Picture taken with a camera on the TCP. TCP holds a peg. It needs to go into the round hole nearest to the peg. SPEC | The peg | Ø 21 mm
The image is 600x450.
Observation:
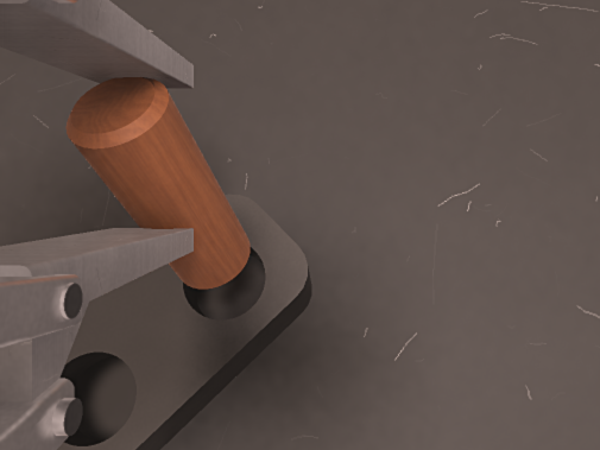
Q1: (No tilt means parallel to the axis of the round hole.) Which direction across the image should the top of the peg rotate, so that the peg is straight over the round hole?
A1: Right

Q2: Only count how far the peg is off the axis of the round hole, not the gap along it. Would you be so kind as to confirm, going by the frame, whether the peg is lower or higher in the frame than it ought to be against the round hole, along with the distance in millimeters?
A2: Higher, 2 mm

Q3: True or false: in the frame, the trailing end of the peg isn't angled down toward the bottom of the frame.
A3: True

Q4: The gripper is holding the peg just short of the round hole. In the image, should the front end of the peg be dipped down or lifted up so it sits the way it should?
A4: up
